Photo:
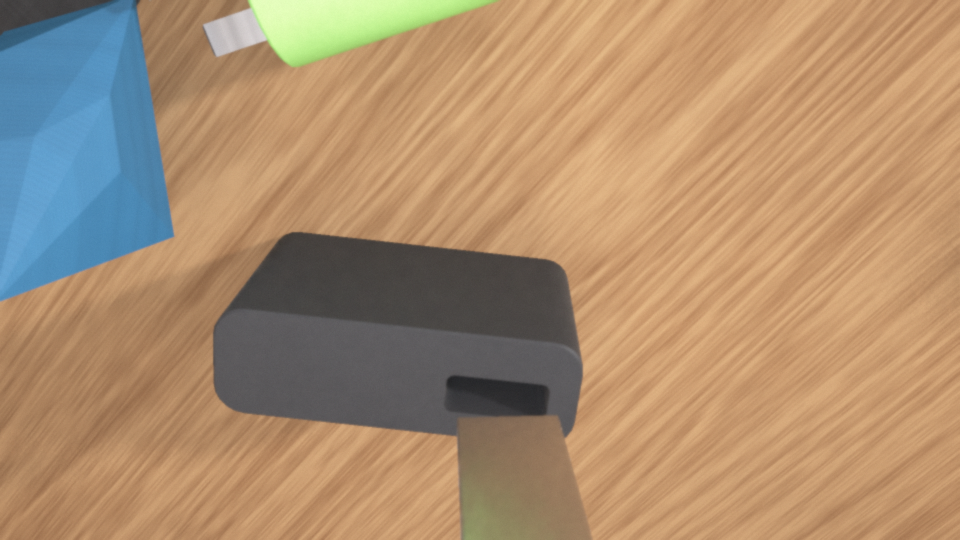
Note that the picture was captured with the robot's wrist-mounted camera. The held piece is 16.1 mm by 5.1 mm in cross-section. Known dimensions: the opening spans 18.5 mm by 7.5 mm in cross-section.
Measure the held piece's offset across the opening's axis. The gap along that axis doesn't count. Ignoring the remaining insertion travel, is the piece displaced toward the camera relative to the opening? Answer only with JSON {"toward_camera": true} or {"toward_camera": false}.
{"toward_camera": true}

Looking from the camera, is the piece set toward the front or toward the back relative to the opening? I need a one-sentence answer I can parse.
It is set toward the front.

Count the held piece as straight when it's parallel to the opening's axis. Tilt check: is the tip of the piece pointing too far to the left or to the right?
left

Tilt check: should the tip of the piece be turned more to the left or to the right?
right

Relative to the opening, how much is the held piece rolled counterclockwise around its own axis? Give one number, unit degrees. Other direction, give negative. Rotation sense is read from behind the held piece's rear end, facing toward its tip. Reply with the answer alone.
6

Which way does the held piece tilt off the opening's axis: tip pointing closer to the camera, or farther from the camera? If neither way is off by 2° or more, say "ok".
farther

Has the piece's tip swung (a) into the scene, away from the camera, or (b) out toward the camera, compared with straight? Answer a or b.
a
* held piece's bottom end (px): (507, 429)
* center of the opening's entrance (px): (496, 398)
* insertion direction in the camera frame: [0.03, -0.37, 0.93]
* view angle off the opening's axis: 30°
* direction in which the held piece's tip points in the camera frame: [-0.05, -0.32, 0.95]
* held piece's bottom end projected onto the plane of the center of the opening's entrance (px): (507, 380)
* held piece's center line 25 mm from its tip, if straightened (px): (507, 533)
